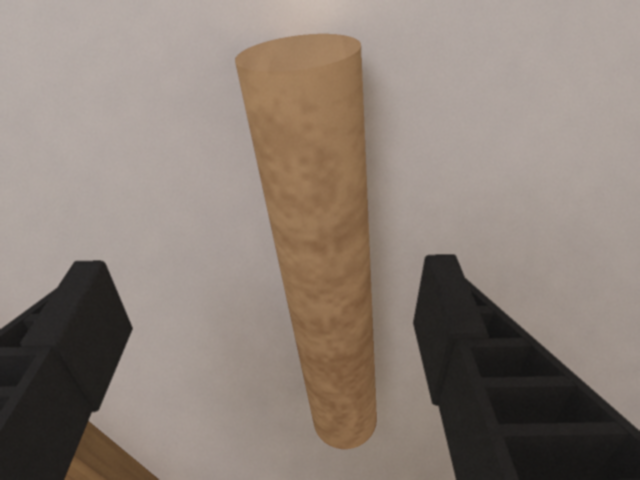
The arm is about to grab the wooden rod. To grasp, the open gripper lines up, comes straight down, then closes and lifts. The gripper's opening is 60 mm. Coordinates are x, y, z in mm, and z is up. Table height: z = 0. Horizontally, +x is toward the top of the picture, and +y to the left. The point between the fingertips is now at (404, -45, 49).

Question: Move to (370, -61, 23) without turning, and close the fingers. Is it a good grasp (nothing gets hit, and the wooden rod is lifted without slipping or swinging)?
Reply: No.

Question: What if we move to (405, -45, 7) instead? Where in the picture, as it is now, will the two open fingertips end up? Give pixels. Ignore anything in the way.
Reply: (172, 182) and (389, 178)
